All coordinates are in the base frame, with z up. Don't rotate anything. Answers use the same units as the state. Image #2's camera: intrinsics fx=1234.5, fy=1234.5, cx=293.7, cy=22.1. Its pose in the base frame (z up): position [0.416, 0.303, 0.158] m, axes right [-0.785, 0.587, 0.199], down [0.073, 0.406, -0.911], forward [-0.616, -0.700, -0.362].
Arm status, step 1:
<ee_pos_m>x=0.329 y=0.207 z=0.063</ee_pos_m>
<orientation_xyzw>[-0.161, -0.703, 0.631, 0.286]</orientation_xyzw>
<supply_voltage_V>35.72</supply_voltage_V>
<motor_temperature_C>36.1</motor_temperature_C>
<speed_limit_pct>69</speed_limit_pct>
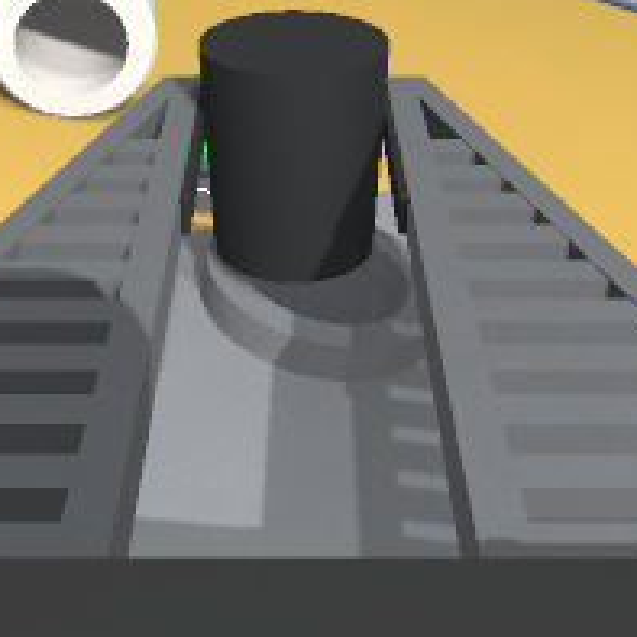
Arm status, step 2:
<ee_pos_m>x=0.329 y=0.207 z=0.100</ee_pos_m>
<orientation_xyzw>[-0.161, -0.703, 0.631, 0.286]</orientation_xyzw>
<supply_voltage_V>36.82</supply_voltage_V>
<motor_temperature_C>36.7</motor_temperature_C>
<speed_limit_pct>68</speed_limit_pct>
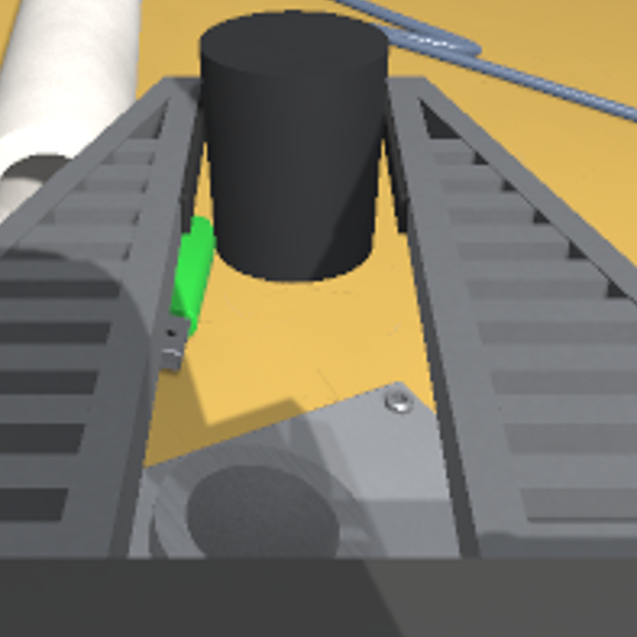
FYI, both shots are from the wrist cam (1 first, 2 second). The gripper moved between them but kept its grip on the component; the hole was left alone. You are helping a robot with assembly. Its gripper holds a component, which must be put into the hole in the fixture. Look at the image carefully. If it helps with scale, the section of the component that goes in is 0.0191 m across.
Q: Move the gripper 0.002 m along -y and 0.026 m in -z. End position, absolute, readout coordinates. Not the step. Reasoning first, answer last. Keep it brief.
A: Now at x=0.329 y=0.207 z=0.100
Move by x=0.000 y=-0.002 z=-0.026
x: 0.329 + 0.000 = 0.329
y: 0.207 - 0.002 = 0.205
z: 0.100 - 0.026 = 0.074
Answer: x=0.329 y=0.205 z=0.074
